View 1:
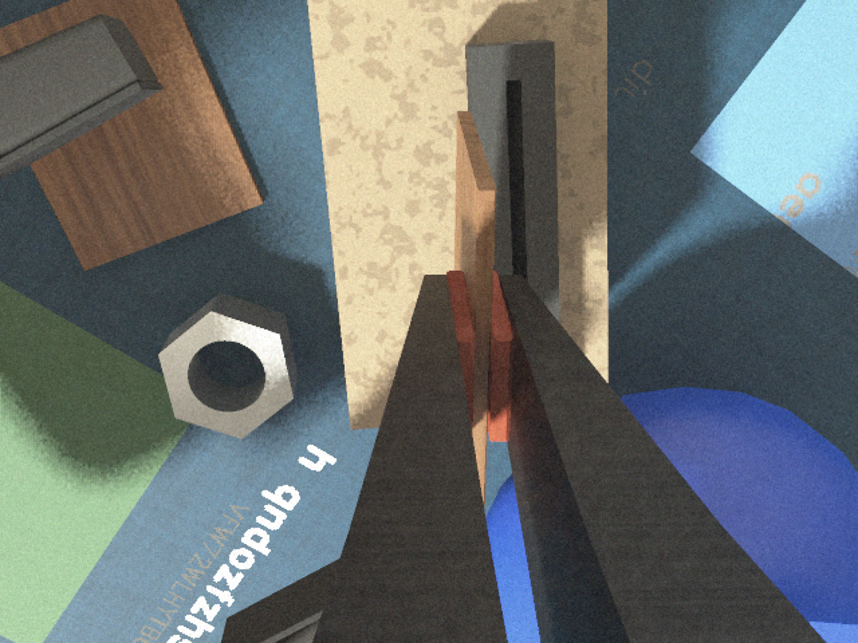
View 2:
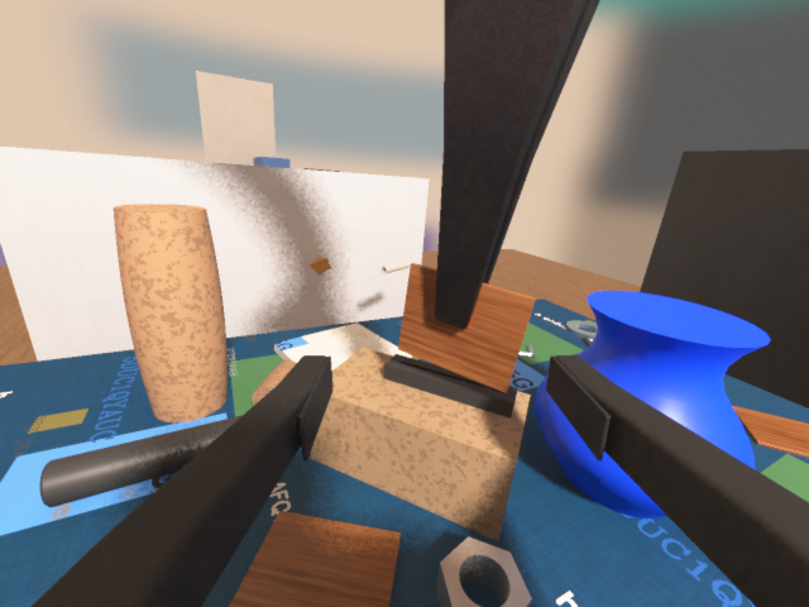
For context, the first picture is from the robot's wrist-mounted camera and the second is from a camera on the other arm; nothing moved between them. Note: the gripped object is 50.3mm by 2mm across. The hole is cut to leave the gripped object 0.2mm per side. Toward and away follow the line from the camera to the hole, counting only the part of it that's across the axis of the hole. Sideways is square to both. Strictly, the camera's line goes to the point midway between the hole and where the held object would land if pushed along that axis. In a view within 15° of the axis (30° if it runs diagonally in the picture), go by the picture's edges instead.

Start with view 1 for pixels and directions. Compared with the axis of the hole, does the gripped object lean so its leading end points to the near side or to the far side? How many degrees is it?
4° to the near side

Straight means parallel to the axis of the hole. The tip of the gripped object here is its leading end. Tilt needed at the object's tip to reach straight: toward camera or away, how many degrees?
Away, 4°

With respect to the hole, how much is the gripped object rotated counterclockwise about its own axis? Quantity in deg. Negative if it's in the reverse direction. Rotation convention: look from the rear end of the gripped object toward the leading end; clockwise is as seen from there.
-4

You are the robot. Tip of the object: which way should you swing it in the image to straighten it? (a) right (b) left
b

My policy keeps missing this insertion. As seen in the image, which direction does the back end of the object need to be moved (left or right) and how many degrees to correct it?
Right, 4 degrees
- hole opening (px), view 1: (518,236)
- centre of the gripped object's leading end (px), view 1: (460,271)
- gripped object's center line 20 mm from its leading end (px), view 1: (468,322)
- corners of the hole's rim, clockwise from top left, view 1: (505,80), (521,79), (530,375), (516,377)
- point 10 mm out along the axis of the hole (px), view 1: (528,251)
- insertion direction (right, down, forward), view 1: [-0.06, -0.32, 0.94]
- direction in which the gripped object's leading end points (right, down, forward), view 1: [-0.03, -0.40, 0.91]
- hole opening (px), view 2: (448,375)
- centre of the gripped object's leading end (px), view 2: (449,369)
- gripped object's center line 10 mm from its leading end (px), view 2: (453,349)
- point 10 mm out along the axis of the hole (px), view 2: (451,357)
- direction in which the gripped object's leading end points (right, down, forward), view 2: [-0.13, 0.91, 0.40]
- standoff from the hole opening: 9.8 mm
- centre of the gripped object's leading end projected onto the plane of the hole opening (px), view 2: (446,388)
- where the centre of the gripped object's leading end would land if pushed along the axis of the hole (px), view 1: (455,255)
